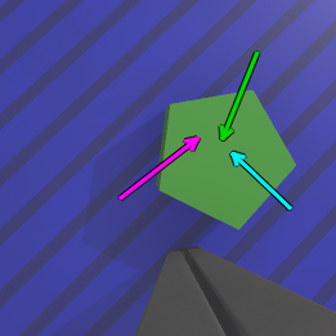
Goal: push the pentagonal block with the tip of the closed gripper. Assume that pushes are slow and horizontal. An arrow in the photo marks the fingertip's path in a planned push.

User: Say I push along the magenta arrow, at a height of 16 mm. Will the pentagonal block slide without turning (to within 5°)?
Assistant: No.
